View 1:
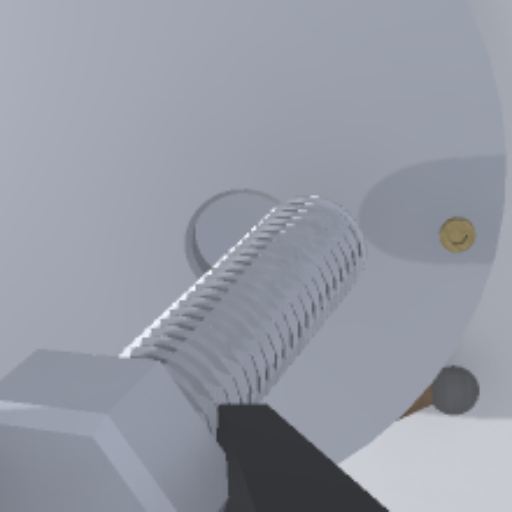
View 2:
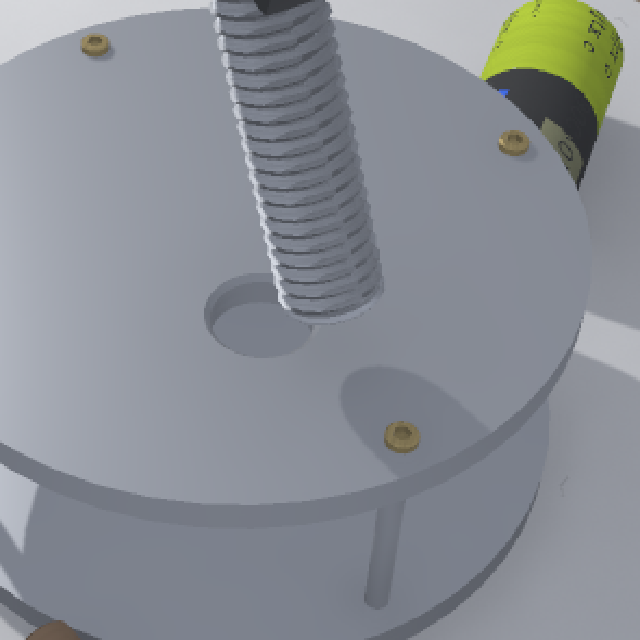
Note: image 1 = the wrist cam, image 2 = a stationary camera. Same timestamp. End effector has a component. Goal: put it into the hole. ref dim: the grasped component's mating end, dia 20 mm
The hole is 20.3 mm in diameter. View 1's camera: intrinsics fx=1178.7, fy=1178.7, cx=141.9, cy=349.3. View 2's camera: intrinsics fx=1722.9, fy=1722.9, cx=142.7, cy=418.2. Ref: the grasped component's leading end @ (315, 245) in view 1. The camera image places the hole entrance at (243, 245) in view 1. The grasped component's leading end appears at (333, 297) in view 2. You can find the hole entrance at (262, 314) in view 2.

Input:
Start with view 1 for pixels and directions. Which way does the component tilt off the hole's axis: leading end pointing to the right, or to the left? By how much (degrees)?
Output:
18.7 degrees right
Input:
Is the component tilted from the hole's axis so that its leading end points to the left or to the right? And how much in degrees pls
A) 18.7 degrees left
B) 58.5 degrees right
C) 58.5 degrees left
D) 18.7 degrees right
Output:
D
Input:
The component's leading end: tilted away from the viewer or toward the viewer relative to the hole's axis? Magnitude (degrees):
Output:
6.2 degrees toward
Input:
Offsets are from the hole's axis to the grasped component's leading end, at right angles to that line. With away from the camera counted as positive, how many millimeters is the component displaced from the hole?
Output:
-7 mm
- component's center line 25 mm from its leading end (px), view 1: (261, 304)
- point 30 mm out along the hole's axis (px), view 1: (230, 308)
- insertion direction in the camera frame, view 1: [0.15, -0.43, 0.89]
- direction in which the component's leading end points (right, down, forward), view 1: [0.47, -0.45, 0.76]
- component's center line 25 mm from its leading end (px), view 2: (307, 179)
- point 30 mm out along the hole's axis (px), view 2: (269, 199)
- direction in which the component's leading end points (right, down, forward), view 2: [0.24, 0.79, 0.56]
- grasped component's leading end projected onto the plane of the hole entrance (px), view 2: (328, 347)
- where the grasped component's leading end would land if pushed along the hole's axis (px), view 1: (317, 219)
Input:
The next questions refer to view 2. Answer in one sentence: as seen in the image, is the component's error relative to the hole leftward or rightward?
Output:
Its error is rightward.
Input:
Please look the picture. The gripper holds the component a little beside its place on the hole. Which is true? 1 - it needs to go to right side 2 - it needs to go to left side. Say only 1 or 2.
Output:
2
